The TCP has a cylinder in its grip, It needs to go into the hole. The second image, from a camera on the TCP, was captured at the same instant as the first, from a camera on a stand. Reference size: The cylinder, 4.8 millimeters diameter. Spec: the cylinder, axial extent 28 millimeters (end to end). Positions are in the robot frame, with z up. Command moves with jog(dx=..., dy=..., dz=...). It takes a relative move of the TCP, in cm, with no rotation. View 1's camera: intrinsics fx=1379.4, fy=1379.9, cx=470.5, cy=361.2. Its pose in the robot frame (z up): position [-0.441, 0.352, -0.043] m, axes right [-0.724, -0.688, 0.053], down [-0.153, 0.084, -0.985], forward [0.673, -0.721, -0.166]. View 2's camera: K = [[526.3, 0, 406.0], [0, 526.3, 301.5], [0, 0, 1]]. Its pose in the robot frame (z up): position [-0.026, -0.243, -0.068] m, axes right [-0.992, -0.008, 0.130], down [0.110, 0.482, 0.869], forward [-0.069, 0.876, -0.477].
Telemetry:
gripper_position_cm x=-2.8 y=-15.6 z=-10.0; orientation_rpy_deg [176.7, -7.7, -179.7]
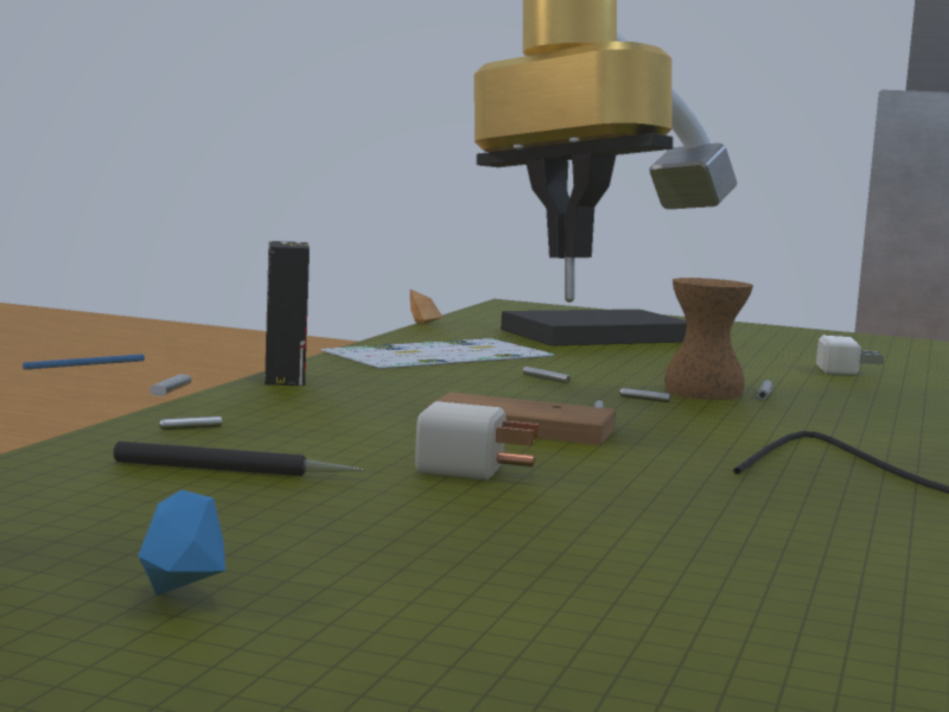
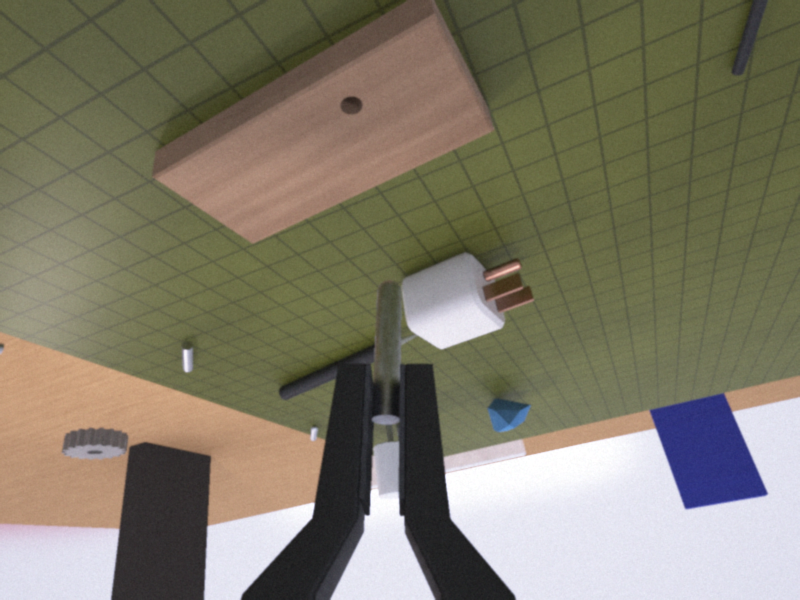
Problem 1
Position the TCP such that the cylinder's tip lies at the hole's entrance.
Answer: jog(dx=0.3, dy=0.0, dz=-5.1)
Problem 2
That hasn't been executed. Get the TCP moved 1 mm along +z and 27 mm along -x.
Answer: jog(dx=-2.7, dy=0.0, dz=0.1)
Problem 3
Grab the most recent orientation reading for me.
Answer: [176.7, -7.7, -179.7]
